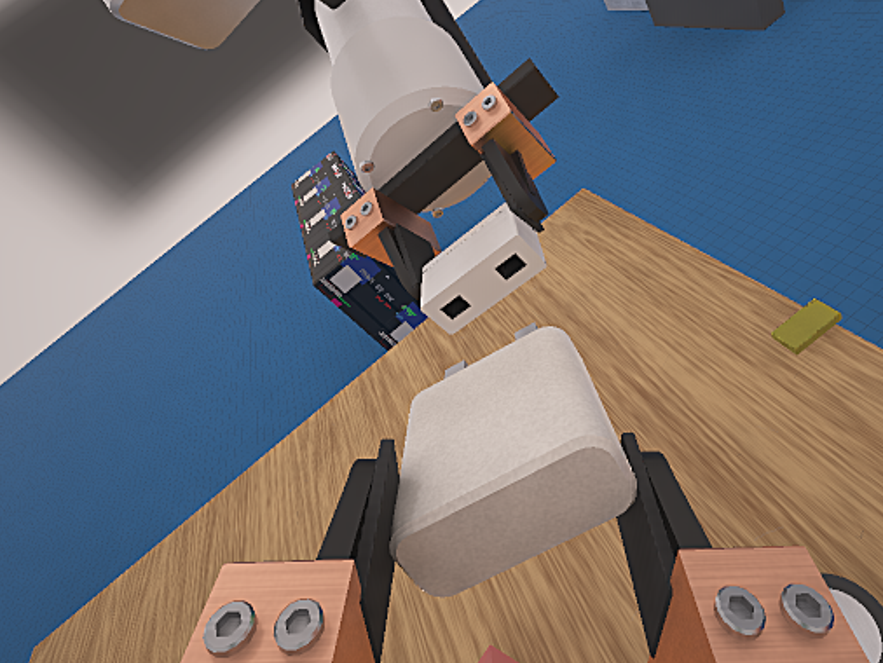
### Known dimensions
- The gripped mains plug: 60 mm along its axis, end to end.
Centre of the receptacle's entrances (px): (482, 287)
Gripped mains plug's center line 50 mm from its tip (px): (508, 481)
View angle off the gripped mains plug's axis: 29 deg
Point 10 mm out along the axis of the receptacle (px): (484, 307)
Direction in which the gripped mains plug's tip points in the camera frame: [-0.07, -0.32, 0.95]

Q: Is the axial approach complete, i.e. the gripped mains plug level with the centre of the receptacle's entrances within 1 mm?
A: No
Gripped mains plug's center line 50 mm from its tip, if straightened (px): (513, 525)
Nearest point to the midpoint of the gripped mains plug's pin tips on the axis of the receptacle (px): (487, 332)

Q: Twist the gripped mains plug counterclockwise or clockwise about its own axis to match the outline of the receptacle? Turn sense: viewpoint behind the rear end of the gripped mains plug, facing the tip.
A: Counterclockwise

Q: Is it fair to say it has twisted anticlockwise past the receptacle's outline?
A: No

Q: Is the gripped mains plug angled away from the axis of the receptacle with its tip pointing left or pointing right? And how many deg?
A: 0 deg

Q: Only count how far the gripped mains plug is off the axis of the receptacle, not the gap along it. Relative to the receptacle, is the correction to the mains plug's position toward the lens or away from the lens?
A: Toward the lens

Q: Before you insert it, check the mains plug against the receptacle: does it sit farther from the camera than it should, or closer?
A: Farther

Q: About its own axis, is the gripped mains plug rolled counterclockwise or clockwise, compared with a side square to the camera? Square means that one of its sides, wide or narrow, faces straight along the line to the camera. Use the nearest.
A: Counterclockwise

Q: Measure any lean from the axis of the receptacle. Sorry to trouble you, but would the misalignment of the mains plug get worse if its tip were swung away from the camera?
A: Yes

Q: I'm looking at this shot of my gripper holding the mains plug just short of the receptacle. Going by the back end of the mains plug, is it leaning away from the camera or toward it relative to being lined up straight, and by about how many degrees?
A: Toward the camera, 14°

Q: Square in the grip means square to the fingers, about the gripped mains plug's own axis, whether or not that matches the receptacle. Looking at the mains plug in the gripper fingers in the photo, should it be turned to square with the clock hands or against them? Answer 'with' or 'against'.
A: with
